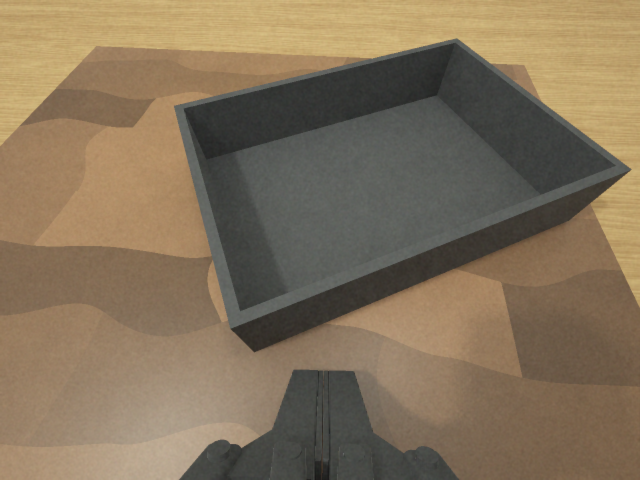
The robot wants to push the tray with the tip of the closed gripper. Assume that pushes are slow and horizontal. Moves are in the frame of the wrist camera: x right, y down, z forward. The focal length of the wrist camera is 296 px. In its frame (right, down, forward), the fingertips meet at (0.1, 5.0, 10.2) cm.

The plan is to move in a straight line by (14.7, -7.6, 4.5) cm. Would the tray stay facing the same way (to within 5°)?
Yes
